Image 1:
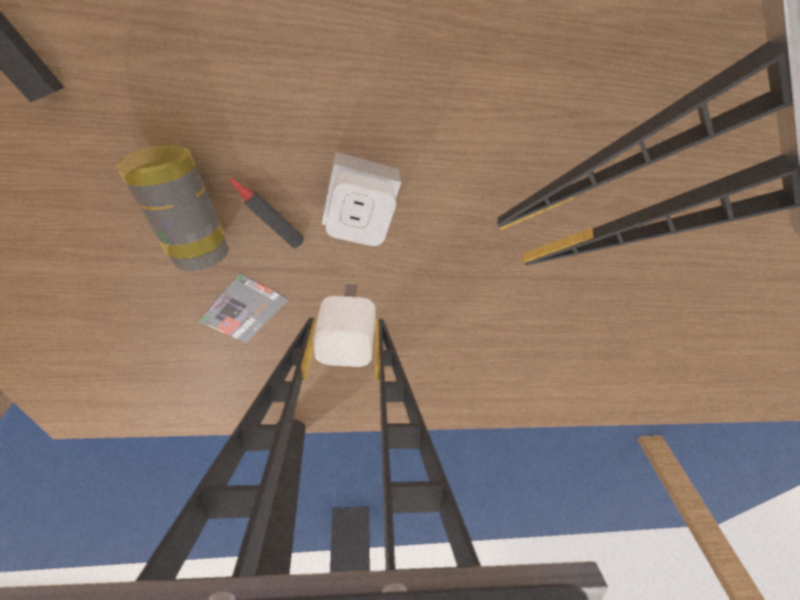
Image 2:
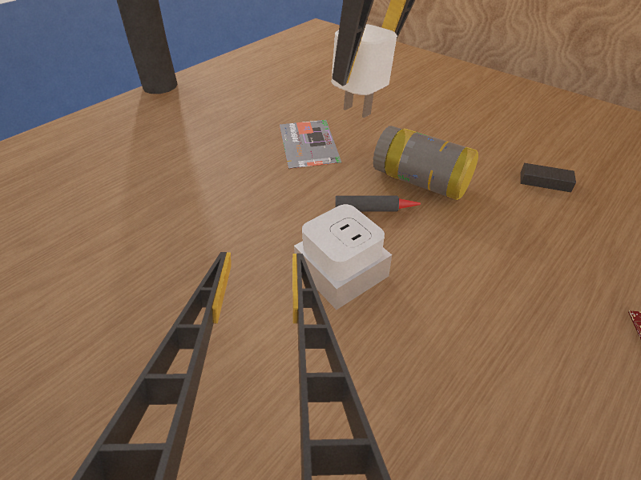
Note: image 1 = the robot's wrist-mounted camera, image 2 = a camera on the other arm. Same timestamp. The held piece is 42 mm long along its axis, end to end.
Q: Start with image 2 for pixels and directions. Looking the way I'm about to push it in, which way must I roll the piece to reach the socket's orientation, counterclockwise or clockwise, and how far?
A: Clockwise, 13°.
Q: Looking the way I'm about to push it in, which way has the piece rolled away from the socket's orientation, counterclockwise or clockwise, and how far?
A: Counterclockwise, 13°.
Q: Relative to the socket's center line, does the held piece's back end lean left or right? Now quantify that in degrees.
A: Right, 4 degrees
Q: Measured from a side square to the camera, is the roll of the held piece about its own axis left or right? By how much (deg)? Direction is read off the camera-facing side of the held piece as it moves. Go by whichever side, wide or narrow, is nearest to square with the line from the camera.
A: Left, 33 degrees
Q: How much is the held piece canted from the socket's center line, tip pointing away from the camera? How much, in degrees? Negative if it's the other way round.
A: -4
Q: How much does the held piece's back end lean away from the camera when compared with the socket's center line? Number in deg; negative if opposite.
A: 4
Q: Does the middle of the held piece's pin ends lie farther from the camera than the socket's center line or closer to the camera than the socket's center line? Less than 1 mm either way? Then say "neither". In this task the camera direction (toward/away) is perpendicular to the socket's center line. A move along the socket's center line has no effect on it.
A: Farther
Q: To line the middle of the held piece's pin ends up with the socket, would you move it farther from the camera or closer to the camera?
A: Closer
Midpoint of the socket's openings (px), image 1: (356, 210)
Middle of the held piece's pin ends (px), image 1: (352, 293)
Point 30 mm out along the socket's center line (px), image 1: (356, 233)
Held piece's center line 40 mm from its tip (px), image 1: (343, 348)
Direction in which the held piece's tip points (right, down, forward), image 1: [0.01, -0.66, 0.75]
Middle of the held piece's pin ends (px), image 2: (356, 112)
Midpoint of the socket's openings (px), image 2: (350, 232)
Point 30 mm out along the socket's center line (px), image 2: (351, 198)
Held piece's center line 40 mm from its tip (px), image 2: (366, 35)
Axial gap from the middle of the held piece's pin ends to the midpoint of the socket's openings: 89.9 mm
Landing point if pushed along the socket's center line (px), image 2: (351, 229)
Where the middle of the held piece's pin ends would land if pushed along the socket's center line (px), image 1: (353, 212)
